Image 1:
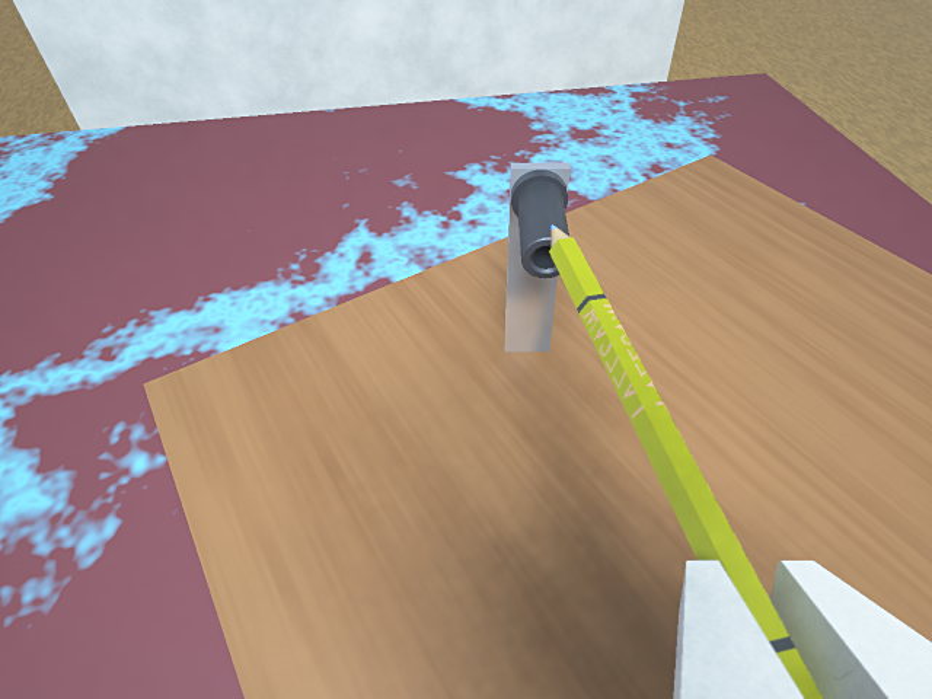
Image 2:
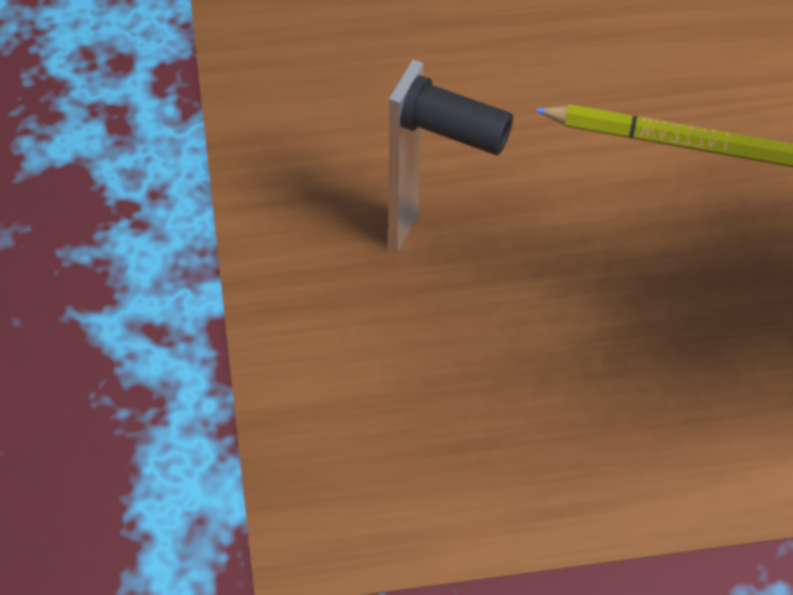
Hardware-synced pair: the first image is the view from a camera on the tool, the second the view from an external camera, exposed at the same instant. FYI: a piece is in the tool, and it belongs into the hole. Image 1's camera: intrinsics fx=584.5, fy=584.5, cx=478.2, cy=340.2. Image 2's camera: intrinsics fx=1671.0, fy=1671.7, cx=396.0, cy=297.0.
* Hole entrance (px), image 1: (547, 259)
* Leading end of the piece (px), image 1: (552, 226)
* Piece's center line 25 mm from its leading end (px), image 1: (581, 283)
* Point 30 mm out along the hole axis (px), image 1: (555, 325)
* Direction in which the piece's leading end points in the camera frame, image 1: [-0.21, -0.71, 0.67]
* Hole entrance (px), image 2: (505, 134)
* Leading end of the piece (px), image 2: (536, 110)
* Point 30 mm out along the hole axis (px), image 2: (581, 161)
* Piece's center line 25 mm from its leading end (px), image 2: (606, 122)
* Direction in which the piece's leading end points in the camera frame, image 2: [-0.98, -0.19, 0.10]
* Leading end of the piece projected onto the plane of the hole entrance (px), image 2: (507, 99)
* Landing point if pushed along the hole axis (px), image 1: (549, 204)
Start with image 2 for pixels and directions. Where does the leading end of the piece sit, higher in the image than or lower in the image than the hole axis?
Higher
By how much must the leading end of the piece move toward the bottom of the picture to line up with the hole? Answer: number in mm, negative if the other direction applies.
12.1
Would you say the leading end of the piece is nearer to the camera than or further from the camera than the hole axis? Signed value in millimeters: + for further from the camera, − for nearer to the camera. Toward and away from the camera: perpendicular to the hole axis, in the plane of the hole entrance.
-16.9
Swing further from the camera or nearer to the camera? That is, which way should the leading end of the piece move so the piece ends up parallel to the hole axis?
Further
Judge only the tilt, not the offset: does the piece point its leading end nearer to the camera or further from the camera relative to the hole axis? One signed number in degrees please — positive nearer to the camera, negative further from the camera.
8
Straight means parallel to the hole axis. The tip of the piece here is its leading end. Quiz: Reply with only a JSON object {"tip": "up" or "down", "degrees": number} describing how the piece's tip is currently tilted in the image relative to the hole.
{"tip": "down", "degrees": 9}
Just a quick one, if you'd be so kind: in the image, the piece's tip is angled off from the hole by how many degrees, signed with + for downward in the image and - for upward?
+9°
